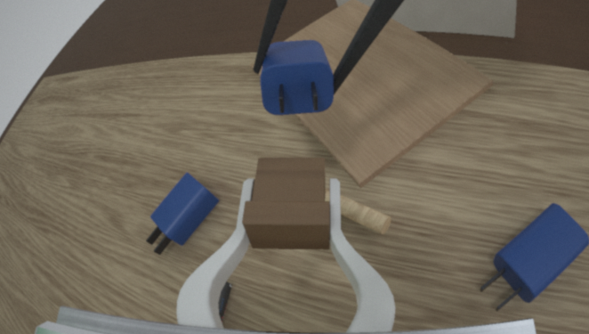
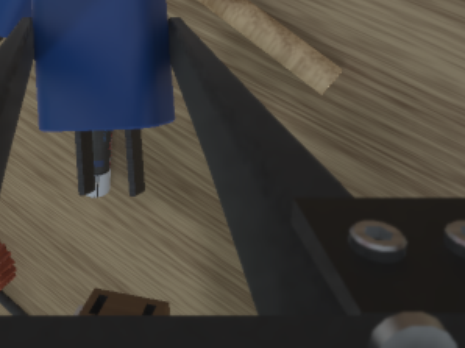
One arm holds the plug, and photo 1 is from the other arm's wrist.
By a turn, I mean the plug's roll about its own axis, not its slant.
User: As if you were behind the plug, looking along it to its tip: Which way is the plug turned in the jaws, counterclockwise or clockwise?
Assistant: clockwise
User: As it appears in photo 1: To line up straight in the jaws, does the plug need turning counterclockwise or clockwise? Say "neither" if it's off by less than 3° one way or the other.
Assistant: clockwise
